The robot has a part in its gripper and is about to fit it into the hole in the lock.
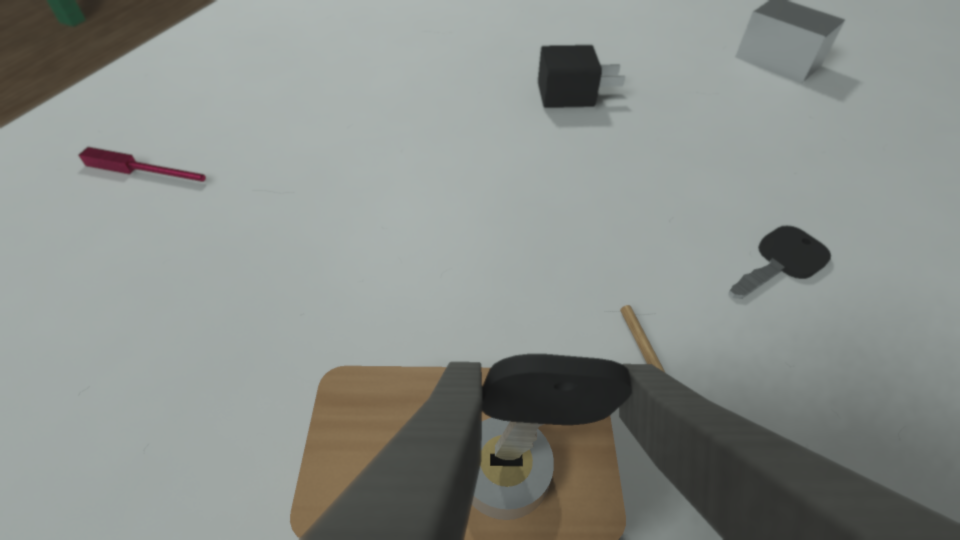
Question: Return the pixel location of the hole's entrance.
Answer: (506, 459)

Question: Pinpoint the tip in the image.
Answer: (507, 454)

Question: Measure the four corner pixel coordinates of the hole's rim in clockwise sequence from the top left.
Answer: (489, 453), (522, 453), (523, 466), (489, 466)

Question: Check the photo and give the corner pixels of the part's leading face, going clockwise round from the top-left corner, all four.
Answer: (503, 449), (512, 450), (512, 460), (503, 459)

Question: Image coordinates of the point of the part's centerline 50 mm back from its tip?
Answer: (560, 382)

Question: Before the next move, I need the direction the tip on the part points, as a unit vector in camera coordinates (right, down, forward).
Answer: [-0.15, 0.54, 0.82]

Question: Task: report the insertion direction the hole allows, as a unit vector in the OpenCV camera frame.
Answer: [-0.01, 0.65, 0.76]

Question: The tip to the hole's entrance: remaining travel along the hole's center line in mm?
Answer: 1.4 mm

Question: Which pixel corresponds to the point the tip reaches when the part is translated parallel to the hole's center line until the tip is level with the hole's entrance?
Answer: (507, 456)

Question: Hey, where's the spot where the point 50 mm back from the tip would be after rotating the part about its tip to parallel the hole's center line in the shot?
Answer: (520, 352)

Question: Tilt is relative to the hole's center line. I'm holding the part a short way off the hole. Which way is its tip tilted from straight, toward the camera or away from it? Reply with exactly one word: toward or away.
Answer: away

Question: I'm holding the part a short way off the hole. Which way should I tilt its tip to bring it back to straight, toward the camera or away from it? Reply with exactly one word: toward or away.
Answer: toward

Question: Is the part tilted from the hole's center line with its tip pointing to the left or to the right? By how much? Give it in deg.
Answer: Left, 9 deg

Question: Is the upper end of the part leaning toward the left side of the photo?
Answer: No

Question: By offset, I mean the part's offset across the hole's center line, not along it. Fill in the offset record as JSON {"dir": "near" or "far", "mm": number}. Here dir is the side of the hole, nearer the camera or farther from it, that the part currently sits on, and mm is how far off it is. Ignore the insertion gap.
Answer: {"dir": "far", "mm": 0.8}

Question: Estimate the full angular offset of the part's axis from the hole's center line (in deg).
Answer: 11 deg
